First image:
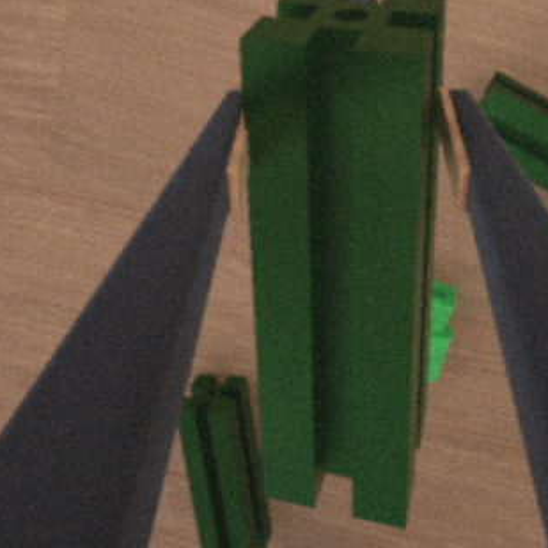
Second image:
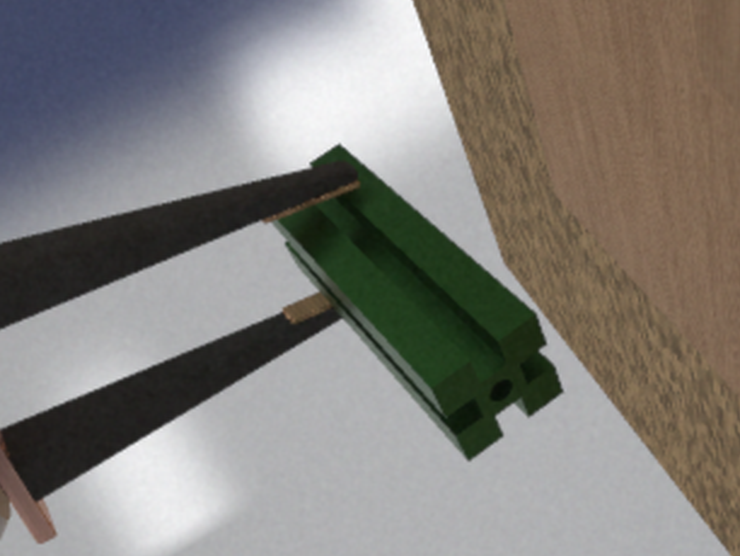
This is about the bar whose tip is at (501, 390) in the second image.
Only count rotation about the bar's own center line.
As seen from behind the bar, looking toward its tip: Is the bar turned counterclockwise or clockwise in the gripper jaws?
Clockwise
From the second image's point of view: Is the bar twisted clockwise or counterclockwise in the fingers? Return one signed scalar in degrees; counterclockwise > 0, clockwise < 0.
13
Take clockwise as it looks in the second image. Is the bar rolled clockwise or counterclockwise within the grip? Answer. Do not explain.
Counterclockwise
